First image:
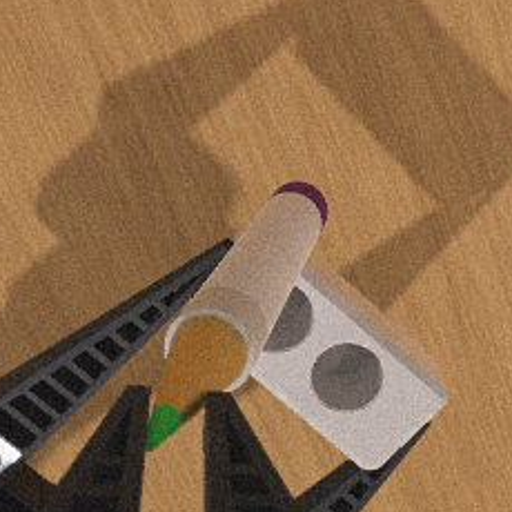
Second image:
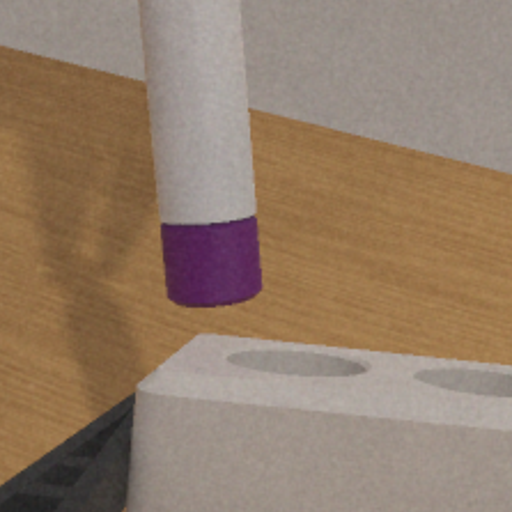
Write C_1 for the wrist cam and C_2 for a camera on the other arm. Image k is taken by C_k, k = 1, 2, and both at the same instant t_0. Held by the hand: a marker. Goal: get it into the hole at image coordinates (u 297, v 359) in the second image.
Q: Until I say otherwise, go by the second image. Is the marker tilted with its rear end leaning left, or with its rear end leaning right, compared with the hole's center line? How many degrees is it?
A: 10° left
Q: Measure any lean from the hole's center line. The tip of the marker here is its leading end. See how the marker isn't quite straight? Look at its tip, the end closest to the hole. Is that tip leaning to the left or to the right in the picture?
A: Right
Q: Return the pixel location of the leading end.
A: [215, 297]
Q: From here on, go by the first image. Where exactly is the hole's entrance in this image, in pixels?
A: [276, 316]
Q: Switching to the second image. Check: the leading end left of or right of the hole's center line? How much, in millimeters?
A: 12 mm left
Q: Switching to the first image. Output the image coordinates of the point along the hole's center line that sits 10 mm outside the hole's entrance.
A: [277, 331]
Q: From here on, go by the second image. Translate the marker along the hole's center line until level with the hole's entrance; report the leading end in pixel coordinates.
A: [213, 318]
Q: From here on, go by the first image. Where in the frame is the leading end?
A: [298, 209]
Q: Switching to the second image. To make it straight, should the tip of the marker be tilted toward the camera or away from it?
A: The tip should be tilted 5° toward the camera.
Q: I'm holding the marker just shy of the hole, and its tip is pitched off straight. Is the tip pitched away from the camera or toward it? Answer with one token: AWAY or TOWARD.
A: AWAY
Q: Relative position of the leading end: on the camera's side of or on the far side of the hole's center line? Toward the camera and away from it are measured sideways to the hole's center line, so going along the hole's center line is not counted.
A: far side
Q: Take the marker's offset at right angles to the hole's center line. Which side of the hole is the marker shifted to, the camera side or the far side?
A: The far side, 27 mm.
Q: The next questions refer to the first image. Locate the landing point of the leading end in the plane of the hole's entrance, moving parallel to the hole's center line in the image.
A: [298, 206]
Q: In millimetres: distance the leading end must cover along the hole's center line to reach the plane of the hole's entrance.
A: 3 mm
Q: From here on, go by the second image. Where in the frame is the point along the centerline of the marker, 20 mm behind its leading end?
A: [204, 169]
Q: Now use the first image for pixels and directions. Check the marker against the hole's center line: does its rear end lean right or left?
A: left
